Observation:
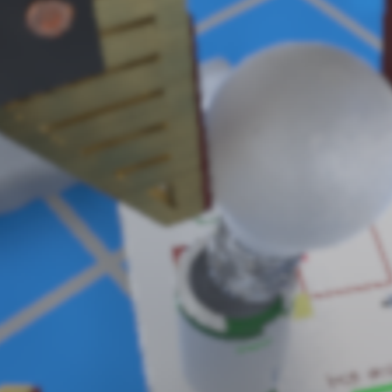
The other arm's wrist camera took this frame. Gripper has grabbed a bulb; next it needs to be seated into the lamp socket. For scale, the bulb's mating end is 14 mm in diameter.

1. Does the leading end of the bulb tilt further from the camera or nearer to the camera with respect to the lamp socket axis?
further

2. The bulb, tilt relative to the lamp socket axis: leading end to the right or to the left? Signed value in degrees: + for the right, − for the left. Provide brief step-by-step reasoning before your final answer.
Leading end at (249, 263)
30 mm back along its center line: (303, 147)
If it were straight, that would be at (256, 130)
The difference has a component of 47.2 px to the right
At about 7.85 px/mm, that's 47.2 / 7.85 = 6.0 mm
Its rear end leans asin(6.0 / 30) = 12° that way, so its leading end points to the left
So: -12
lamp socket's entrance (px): (235, 276)
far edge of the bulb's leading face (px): (251, 227)
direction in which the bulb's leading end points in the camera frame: [-0.19, 0.52, 0.83]
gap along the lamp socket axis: 3.4 mm
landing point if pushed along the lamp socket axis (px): (248, 275)
